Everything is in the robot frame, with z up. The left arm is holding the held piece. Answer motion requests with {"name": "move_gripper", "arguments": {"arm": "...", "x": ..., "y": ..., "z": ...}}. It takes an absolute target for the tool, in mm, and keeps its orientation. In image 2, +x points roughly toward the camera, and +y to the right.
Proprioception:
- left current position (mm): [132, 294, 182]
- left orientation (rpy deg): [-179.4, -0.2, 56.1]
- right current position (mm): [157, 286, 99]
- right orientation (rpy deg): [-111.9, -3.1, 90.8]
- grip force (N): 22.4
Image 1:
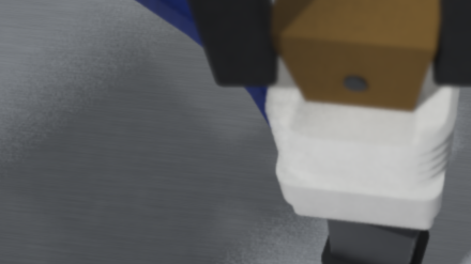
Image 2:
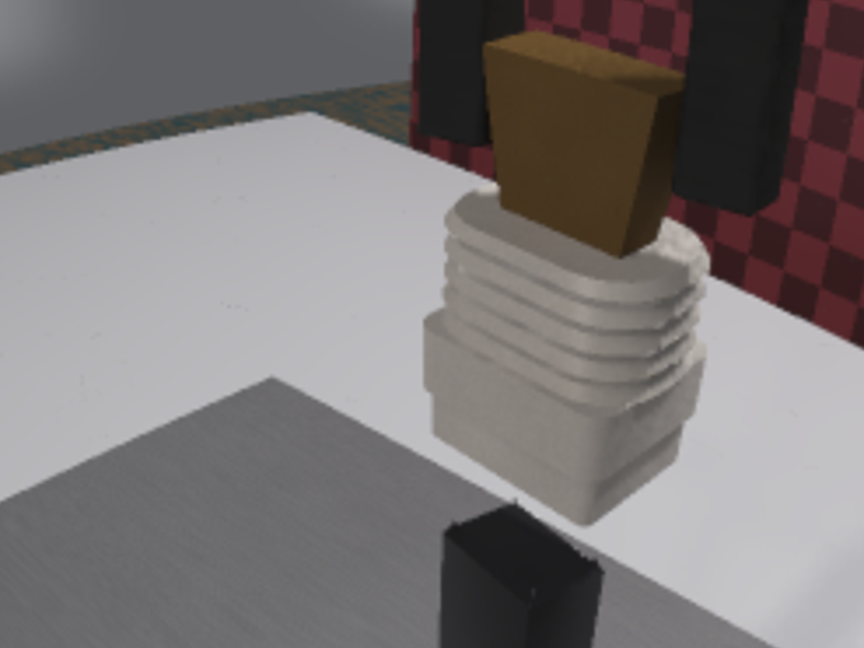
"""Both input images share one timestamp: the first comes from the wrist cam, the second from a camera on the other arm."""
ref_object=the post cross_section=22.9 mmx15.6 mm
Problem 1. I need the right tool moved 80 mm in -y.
{"name": "move_gripper", "arguments": {"arm": "right", "x": 157, "y": 206, "z": 99}}
